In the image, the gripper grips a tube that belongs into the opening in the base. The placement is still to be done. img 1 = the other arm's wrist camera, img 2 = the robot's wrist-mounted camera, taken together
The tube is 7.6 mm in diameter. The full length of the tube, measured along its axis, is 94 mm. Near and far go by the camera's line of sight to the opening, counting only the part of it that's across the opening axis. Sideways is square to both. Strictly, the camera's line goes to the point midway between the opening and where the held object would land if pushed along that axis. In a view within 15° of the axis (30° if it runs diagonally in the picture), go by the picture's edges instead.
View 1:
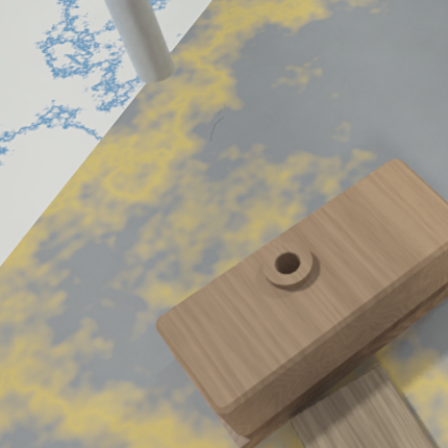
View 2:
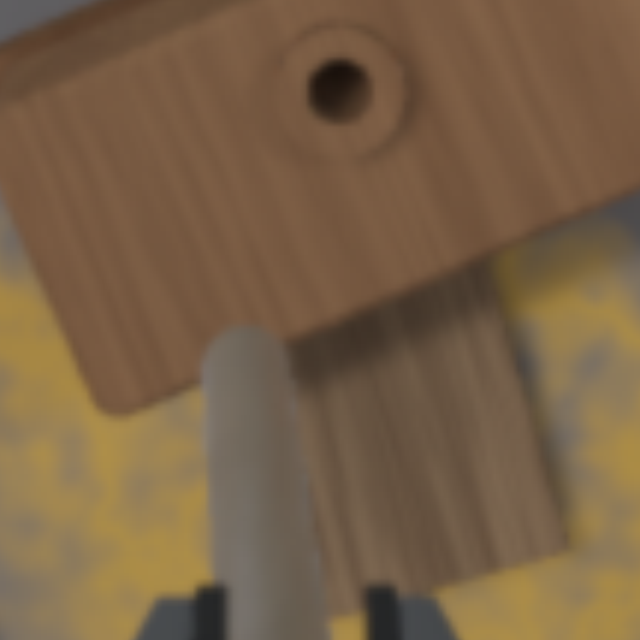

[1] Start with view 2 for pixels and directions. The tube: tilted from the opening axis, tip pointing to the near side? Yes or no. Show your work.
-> If it were straight, the tube would be seen about 22° from end-on
It's seen about 18° from end-on
Its back end leans 22 - 18 = 4° to the near side, so its tip points to the far side
So: No
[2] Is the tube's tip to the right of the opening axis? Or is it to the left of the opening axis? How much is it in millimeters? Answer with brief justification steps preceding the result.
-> Tip at (245, 370), opening at (339, 92)
Gap along the axis ≈ 82.7 mm
Pushed straight in, it lands at (259, 93)
Its miss has a component of 79.9 px left
Scale that way ≈ 8.35 px/mm
Offset = 79.9 / 8.35 = 9.6 mm
So: Left, 9.6 mm
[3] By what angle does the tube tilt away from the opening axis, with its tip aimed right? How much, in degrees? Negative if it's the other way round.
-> -3
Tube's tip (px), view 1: (155, 70)
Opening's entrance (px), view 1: (287, 263)
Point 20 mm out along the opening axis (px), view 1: (272, 227)
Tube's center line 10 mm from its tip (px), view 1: (138, 27)
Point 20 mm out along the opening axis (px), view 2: (342, 144)
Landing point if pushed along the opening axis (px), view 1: (257, 271)
